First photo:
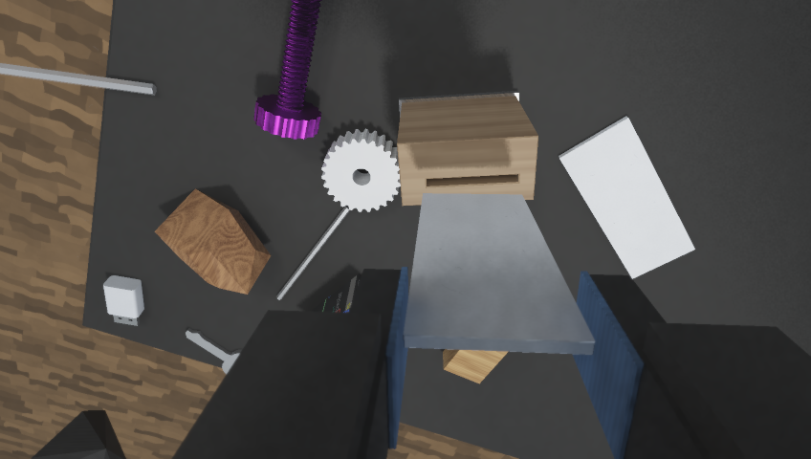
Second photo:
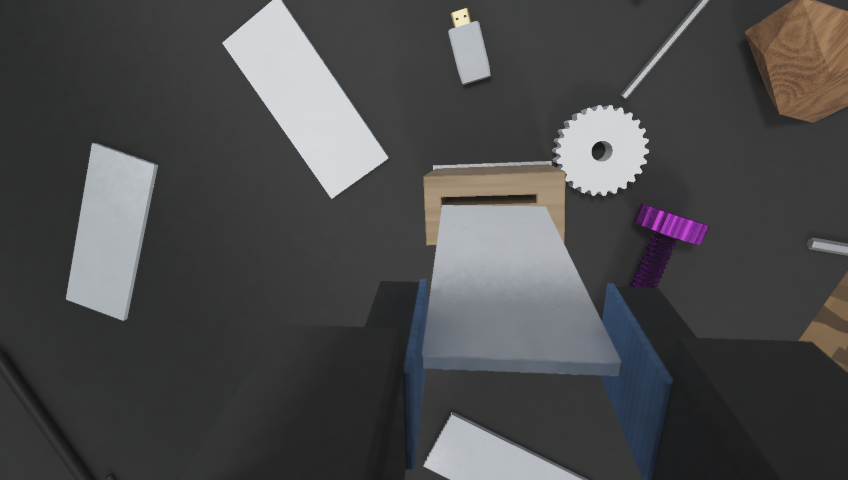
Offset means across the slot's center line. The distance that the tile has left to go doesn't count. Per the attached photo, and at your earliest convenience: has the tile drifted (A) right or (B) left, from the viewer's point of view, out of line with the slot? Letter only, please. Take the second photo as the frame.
A
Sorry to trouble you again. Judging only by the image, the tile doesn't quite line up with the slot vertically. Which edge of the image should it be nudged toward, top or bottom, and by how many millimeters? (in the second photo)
Top, 1 mm
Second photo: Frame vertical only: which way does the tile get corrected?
Toward the top
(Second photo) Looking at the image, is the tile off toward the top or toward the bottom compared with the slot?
It's off toward the bottom of the image.
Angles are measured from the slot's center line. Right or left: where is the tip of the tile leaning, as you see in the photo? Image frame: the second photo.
left
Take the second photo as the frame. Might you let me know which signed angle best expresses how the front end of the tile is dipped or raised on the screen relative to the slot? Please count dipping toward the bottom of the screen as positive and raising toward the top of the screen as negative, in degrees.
-10.1°
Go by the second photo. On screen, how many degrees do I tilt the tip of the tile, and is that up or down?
10.1°, down
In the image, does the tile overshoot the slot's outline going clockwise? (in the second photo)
Yes.
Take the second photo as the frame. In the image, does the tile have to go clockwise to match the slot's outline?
No.
